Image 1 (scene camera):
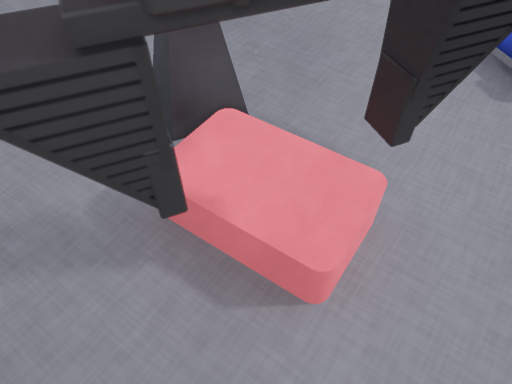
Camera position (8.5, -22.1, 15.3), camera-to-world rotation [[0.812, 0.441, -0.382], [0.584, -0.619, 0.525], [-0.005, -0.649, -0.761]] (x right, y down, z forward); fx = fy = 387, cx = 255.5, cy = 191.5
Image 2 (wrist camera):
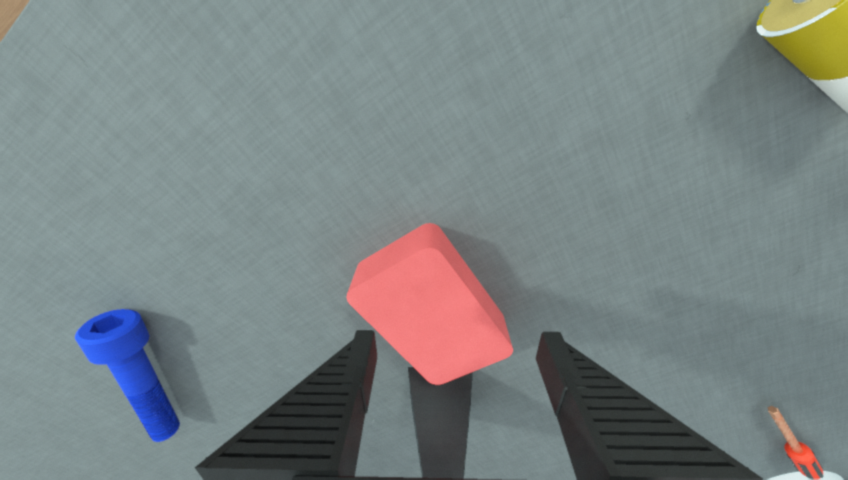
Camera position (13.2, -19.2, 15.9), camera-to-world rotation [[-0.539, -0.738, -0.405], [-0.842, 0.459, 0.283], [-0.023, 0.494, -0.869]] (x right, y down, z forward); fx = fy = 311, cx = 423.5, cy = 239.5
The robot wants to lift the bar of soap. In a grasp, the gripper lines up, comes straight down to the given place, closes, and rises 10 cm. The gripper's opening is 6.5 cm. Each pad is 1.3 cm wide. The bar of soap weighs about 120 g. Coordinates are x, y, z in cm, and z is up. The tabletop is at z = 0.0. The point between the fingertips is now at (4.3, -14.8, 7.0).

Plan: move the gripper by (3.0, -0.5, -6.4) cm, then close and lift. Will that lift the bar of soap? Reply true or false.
false

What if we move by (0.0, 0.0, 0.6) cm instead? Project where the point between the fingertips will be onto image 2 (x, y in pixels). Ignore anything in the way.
(457, 356)

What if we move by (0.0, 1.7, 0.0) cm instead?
(421, 359)

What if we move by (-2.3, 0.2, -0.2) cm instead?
(477, 373)

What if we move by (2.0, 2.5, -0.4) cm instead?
(378, 329)

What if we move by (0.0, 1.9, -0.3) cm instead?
(416, 354)

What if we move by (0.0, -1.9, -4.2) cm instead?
(484, 265)

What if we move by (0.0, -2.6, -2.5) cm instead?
(502, 279)

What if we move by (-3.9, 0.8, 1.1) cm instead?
(486, 425)
